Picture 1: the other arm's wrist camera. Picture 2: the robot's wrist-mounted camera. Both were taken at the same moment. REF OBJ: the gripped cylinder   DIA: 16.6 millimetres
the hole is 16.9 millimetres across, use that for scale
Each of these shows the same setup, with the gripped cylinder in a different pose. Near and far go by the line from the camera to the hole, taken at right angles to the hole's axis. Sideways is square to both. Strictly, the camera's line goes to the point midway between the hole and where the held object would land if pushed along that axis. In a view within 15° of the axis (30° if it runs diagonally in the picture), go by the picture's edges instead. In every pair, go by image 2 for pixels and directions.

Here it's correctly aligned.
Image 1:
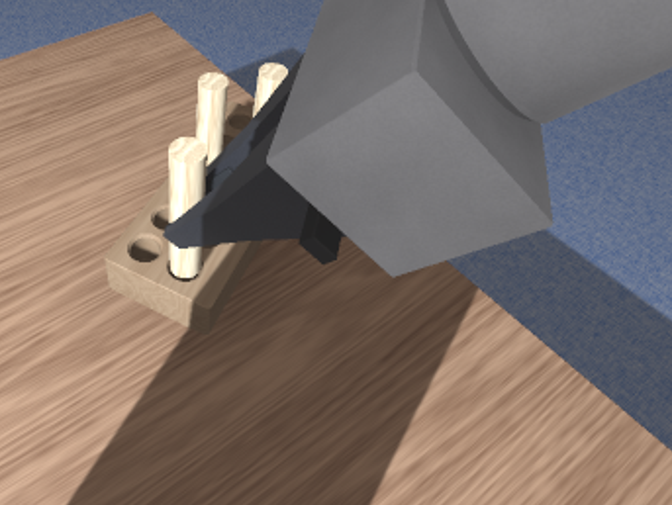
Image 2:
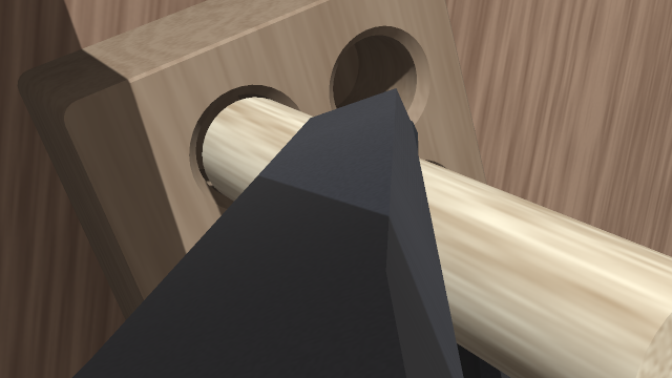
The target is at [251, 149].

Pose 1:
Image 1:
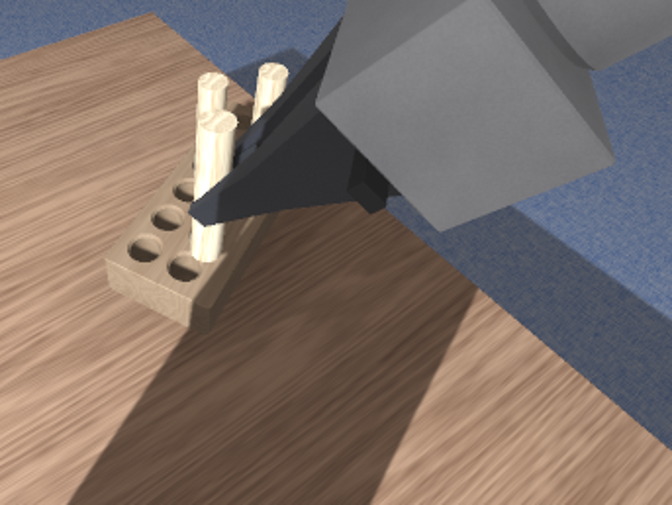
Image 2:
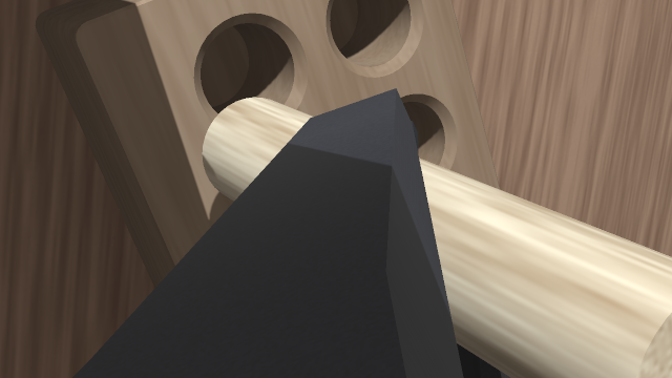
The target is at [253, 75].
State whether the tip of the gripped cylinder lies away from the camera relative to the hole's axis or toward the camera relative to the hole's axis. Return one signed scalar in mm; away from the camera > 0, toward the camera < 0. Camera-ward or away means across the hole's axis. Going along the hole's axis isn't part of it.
-0.8

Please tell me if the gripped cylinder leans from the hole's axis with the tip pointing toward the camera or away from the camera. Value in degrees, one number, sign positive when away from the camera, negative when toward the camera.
-2.2

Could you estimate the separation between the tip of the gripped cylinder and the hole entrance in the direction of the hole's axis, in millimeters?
10.8 mm
